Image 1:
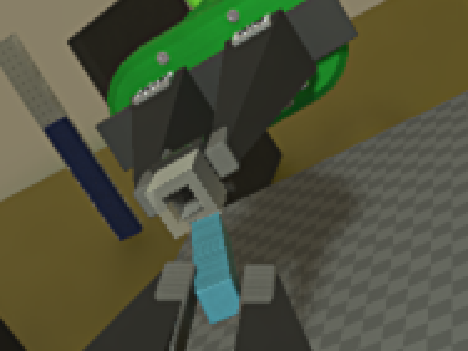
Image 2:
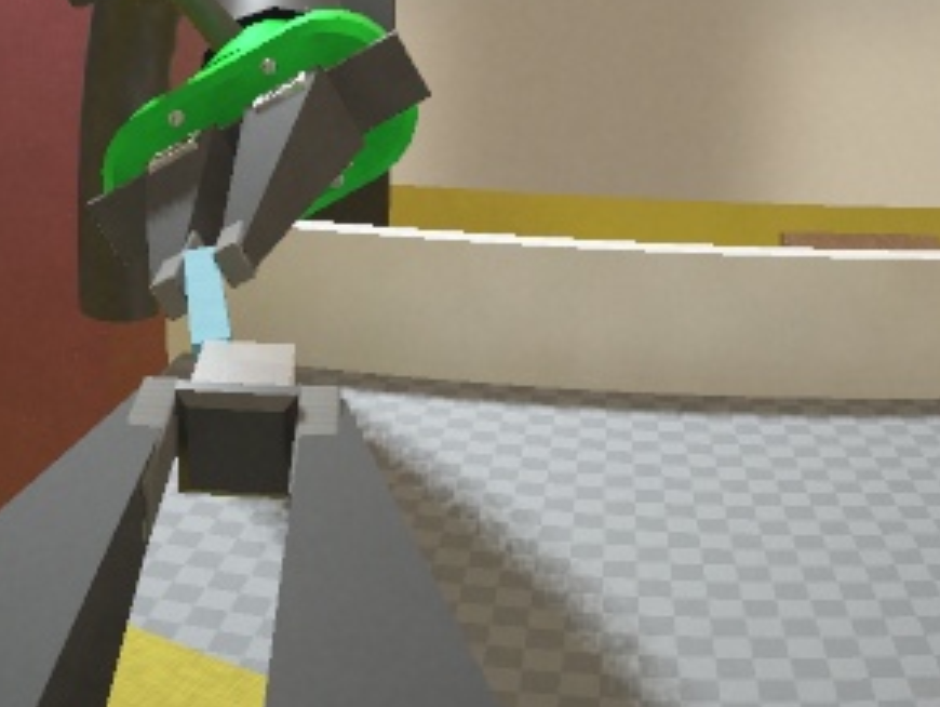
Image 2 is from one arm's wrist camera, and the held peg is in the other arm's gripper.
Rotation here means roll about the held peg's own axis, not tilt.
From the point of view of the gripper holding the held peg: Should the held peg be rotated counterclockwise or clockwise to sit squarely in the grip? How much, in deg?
22 deg clockwise

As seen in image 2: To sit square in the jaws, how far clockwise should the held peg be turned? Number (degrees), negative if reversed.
-22

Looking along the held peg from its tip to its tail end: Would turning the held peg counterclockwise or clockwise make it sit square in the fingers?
counterclockwise

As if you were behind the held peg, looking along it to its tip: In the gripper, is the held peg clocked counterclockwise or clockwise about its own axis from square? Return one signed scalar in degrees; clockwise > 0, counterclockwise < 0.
-22
